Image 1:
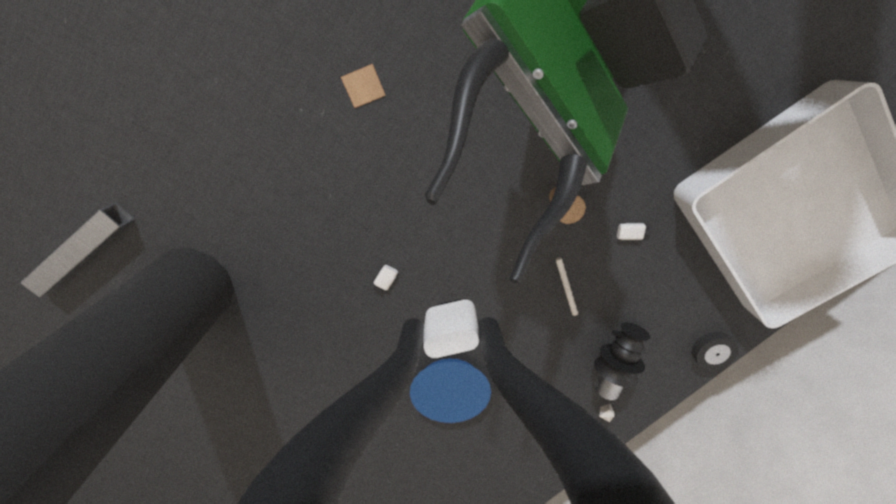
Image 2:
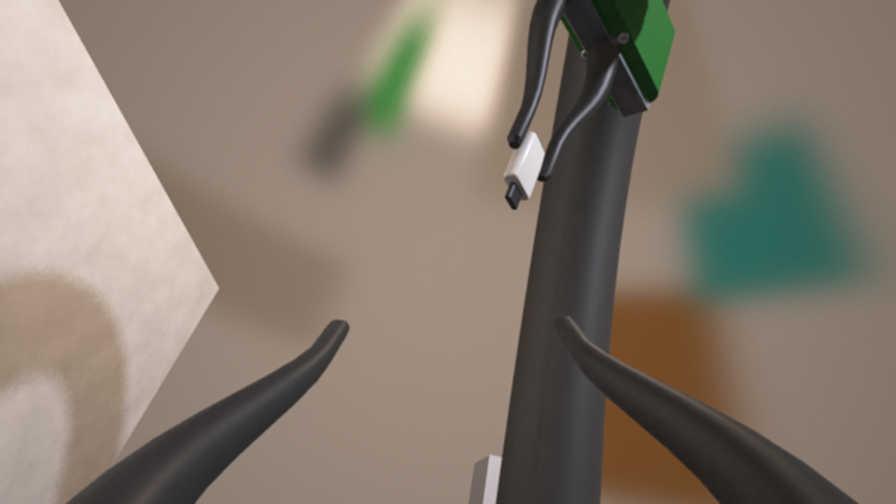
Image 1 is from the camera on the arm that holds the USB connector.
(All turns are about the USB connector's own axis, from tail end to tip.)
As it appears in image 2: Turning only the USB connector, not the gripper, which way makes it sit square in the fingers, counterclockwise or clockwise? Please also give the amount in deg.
counterclockwise, 13°
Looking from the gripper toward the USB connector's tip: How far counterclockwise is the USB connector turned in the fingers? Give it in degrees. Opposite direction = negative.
+13
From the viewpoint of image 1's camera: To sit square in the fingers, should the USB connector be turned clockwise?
yes
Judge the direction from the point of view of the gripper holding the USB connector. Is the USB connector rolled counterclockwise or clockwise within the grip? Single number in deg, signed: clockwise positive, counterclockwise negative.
-13
